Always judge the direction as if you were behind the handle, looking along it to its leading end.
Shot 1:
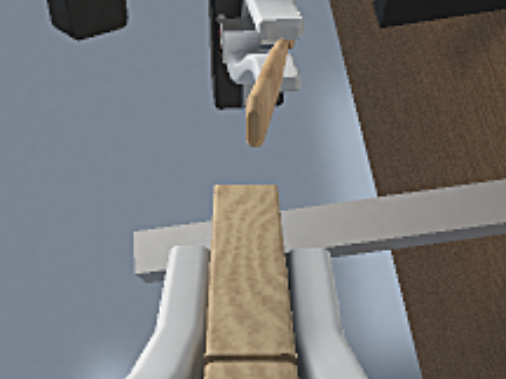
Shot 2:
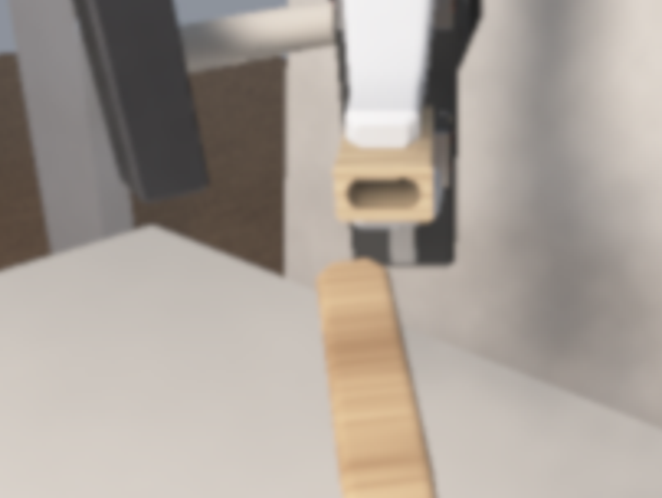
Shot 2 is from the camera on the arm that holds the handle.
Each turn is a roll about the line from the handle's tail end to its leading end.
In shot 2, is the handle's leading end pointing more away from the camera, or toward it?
away
